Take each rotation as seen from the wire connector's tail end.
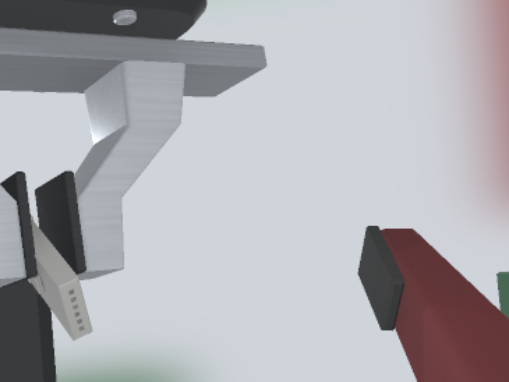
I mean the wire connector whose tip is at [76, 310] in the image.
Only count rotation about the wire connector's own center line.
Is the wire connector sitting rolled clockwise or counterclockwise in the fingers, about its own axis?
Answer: clockwise
